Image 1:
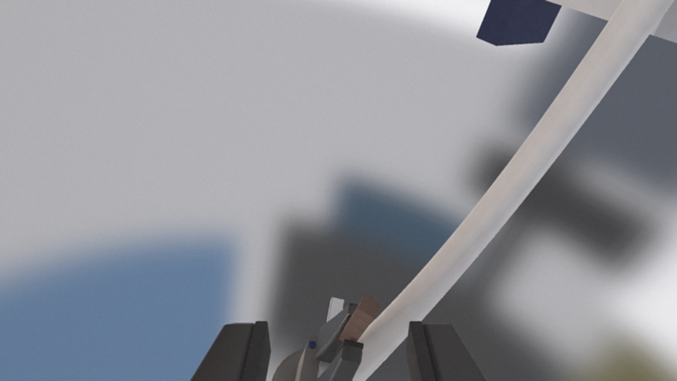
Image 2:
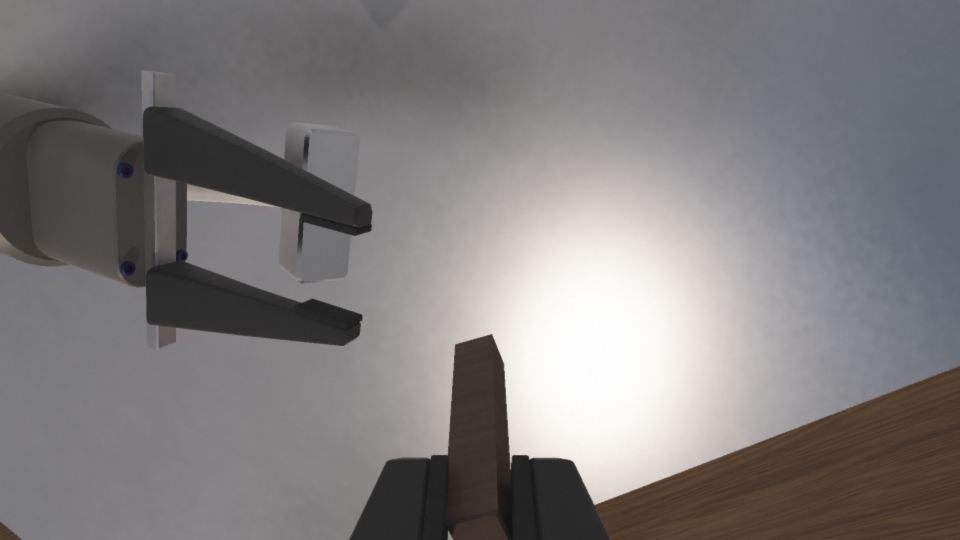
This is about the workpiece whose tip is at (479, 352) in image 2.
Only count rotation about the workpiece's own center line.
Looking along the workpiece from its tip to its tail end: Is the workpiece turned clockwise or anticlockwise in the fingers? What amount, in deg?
clockwise, 19°
